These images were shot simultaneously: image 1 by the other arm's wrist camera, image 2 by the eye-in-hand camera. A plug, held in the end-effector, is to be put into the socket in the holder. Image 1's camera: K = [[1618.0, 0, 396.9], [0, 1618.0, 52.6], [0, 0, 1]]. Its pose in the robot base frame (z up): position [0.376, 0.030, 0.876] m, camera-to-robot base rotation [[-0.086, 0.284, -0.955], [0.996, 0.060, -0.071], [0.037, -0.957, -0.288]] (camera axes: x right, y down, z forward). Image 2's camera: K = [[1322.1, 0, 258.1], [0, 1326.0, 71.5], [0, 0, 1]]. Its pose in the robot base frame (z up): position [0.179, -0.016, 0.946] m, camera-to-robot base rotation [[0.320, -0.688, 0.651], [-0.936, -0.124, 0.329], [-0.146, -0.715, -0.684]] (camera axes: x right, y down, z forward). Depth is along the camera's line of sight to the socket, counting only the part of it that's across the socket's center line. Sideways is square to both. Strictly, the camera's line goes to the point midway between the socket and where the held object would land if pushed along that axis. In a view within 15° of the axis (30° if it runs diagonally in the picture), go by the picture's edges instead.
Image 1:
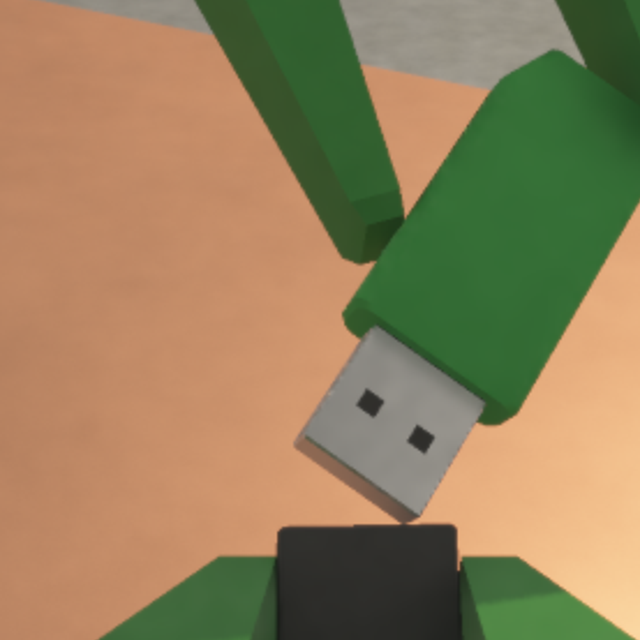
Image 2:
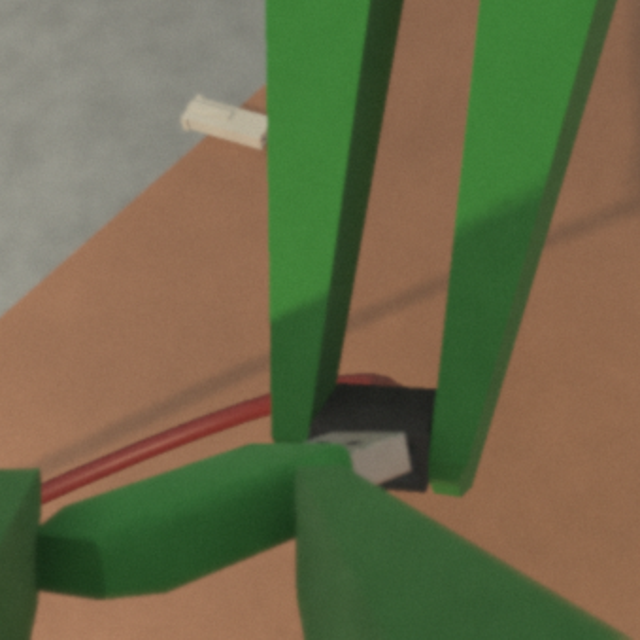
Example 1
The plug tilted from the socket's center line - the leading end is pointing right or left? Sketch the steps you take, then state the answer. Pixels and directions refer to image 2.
Leading end at (371, 450)
30 mm back along its center line: (185, 520)
If it were straight, that would be at (331, 540)
The difference has a component of 144.5 px left
At about 9.91 px/mm, that's 144.5 / 9.91 = 14.6 mm
Its rear end leans asin(14.6 / 30) = 29° that way, so its leading end points right
Final answer: right
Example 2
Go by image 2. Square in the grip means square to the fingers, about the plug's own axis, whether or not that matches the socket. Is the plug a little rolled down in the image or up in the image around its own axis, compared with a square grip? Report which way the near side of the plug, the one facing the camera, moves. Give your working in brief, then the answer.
Across its leading end, its midline runs from (367, 431) to (374, 469)
Square in the fingers, that would run from (371, 432) to (370, 468)
So it's rolled about 15° up in the image
Final answer: up
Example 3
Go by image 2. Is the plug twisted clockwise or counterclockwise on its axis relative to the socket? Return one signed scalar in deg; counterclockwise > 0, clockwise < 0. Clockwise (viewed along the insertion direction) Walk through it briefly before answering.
Across its leading end, its midline runs from (367, 431) to (374, 469)
Matched to the socket, that would run from (370, 432) to (371, 468)
So it's rolled about 13° counterclockwise
Final answer: 13
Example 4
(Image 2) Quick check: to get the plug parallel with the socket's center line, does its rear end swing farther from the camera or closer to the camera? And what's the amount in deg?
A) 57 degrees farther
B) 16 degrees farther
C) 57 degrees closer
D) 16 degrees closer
D
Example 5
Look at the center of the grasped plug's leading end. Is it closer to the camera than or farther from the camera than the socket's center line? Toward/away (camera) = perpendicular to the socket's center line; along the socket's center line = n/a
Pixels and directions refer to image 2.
closer
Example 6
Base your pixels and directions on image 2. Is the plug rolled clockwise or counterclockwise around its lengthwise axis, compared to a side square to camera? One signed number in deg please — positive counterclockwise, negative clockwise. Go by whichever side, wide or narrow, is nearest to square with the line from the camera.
-15
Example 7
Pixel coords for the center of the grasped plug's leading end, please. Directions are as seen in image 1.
(354, 482)
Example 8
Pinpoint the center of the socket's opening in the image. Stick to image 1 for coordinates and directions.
(365, 534)
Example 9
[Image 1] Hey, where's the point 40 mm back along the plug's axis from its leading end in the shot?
(569, 135)
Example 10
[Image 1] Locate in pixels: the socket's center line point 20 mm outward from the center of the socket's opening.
(359, 310)
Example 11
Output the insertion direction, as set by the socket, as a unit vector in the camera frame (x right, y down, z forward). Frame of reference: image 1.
[0.04, 0.87, -0.49]
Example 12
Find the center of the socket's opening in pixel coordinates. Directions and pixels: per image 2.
(367, 459)
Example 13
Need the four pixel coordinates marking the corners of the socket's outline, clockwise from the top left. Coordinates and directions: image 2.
(317, 436), (417, 443), (416, 483), (317, 475)
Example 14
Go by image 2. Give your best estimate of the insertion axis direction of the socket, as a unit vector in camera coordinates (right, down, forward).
[0.21, -0.01, 0.98]
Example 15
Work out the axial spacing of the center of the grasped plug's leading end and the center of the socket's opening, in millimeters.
3.8 mm
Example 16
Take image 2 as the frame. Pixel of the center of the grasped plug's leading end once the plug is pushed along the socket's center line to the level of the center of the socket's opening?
(375, 441)
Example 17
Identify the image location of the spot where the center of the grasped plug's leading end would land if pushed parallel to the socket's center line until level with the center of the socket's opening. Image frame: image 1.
(355, 527)
